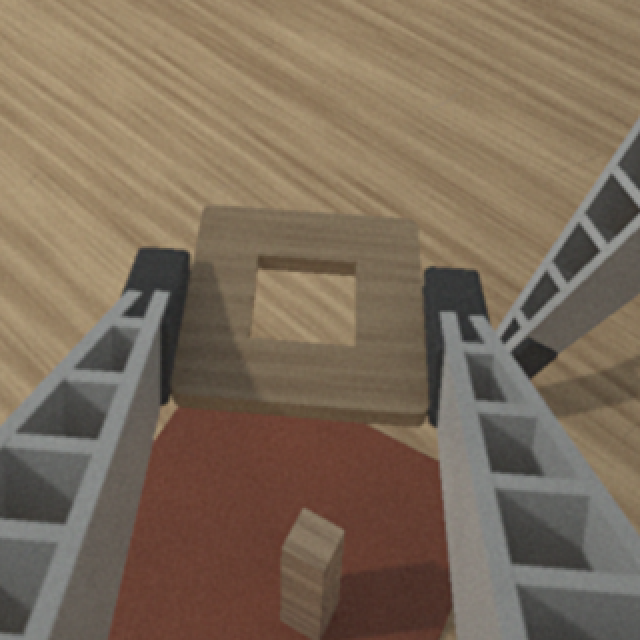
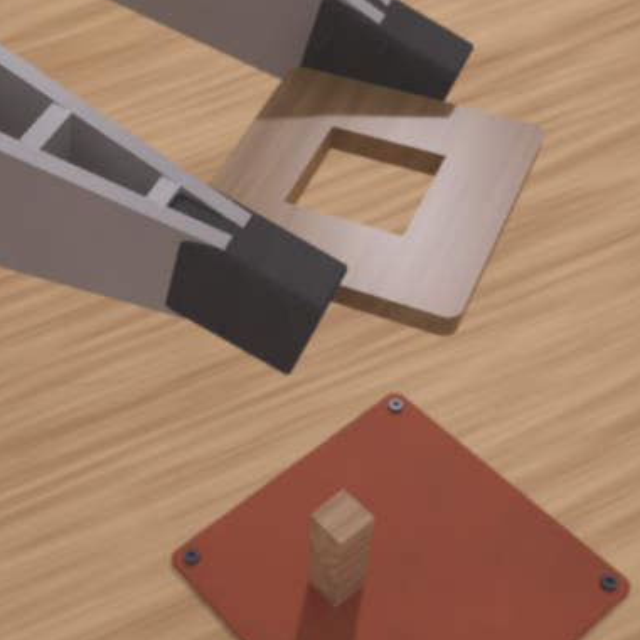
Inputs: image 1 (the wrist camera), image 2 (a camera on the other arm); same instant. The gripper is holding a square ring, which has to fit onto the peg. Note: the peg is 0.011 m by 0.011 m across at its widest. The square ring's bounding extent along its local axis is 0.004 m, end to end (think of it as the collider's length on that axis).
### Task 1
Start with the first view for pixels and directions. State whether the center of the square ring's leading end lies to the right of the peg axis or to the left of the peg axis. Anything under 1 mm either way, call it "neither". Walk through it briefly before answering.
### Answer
Lower end at (303, 312), peg at (313, 539)
Gap along the axis ≈ 87.2 mm
Pushed straight on, it lands at (295, 548)
Its miss has a component of 17.2 px to the left
Scale that way ≈ 4.26 px/mm
Offset = 17.2 / 4.26 = 4.0 mm
So: left

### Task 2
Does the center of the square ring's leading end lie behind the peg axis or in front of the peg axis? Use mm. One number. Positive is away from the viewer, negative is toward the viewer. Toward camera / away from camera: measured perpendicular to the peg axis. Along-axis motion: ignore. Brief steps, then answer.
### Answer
The first view: lower end at (303, 312), peg at (313, 539)
The second view: lower end at (363, 200), peg at (342, 516)
Let g be the gap along the axis, d the offset away from the first view's camera, and s the offset to the right in the first view
s ≈ -4.0 mm
In the first view it looks 36.6 mm out along the axis: 0.45 g + 0.9 d + 0.01 s = 36.6
In the second view it looks 48.9 mm out along the axis: 0.52 g - 0.26 d - 0.82 s = 48.9
Solving: g = 86.5 mm, d = -2.5 mm
So: -2.5

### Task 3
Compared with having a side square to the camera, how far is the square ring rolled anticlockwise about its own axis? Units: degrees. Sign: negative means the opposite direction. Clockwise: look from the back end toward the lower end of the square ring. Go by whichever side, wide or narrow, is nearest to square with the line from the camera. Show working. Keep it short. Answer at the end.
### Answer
Across its lower end, its midline runs from (188, 303) to (421, 322)
Square to the camera, that would run from (188, 304) to (421, 321)
So it's rolled about 0°
So: 0

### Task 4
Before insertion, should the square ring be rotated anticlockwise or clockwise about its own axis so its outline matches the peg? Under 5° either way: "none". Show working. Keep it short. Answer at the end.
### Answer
Across its lower end, its midline runs from (188, 303) to (421, 322)
Matched to the peg, that would run from (205, 266) to (411, 364)
So it's rolled about 25° anticlockwise
So: clockwise
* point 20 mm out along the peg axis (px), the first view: (315, 494)
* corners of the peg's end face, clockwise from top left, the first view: (303, 507), (344, 530), (323, 572), (281, 548)
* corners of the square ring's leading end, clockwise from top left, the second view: (292, 87), (540, 150), (452, 341), (176, 254)
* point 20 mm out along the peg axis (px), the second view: (346, 469)
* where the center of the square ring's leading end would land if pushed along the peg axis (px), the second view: (339, 499)
